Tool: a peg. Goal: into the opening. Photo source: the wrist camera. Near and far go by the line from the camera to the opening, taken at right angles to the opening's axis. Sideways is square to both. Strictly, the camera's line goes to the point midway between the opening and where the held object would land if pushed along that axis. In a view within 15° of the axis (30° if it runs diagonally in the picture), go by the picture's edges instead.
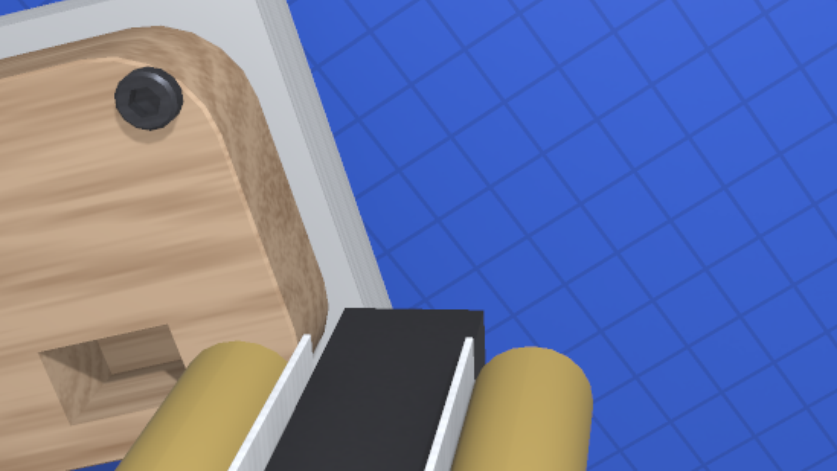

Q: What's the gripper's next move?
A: Roll the peg 14.6 degrees anticlockwise, as seen from its rear end. Shift the peg 27 mm to the left and 22 mm away from the viewer. Then guide it straight in.

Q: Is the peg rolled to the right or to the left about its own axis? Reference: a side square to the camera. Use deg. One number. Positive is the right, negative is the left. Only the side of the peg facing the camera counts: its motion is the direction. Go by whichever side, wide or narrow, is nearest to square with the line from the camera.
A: -19.9

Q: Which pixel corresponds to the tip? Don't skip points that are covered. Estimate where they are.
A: (416, 345)

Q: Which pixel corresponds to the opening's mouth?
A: (118, 375)

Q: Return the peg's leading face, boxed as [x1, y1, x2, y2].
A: [345, 306, 486, 383]

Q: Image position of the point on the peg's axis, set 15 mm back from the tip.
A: (387, 425)

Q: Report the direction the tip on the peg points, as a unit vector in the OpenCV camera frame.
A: [0.01, -0.30, 0.95]

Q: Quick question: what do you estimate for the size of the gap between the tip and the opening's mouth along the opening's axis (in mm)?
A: 0

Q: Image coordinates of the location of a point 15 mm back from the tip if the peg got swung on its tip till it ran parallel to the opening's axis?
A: (387, 424)
